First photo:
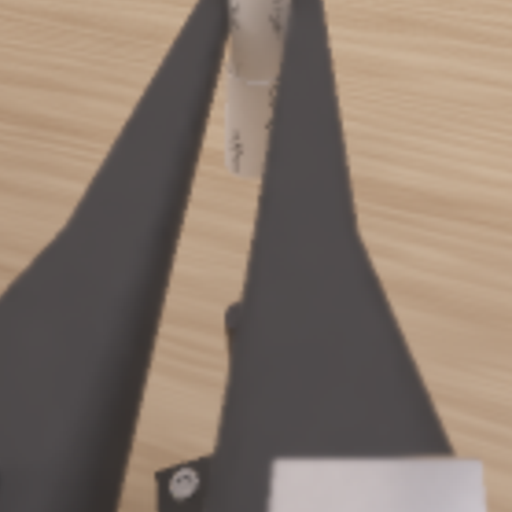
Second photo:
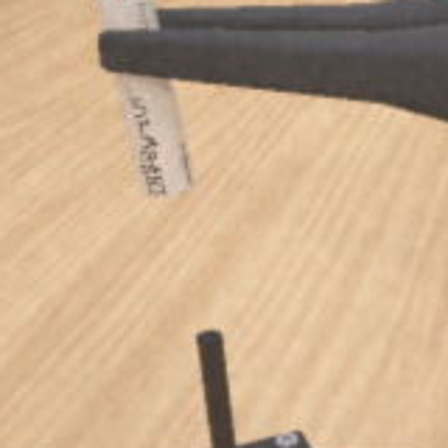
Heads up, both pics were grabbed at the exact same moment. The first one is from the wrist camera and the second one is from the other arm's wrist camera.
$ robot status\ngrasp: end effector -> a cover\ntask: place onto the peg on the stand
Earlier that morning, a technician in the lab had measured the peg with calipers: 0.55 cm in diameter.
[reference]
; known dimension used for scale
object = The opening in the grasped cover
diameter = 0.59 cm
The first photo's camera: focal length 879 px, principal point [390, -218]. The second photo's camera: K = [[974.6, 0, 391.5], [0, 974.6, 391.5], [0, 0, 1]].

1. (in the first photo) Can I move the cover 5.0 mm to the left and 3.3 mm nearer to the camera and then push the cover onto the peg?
Not yet. Tilt the cover's top 6° to the left and 5° nearer to the camera, pivoting on its lower end. Then make that move, and guide it straight on.
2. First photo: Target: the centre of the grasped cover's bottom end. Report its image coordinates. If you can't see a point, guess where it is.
[254, 159]
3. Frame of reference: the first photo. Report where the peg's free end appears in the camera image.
[239, 314]
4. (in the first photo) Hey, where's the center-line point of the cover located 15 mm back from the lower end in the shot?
[258, 81]
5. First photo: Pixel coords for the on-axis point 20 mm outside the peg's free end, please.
[230, 228]
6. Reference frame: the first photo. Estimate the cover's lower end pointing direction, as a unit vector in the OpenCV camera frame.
[-0.07, 0.97, 0.24]
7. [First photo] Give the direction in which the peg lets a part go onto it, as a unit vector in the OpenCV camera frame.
[0.01, 0.94, 0.34]
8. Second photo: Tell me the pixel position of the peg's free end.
[209, 336]
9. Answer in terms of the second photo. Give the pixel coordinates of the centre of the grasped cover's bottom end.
[169, 188]
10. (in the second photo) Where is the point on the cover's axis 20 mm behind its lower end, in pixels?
[143, 81]
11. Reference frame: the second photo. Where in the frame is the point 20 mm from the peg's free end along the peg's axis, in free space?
[197, 247]
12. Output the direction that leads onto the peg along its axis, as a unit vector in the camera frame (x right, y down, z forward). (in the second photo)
[0.01, 0.83, 0.57]
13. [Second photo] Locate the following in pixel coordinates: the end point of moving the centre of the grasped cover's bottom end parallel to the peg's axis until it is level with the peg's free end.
[189, 327]
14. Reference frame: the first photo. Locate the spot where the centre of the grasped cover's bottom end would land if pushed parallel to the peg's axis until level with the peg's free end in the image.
[265, 292]
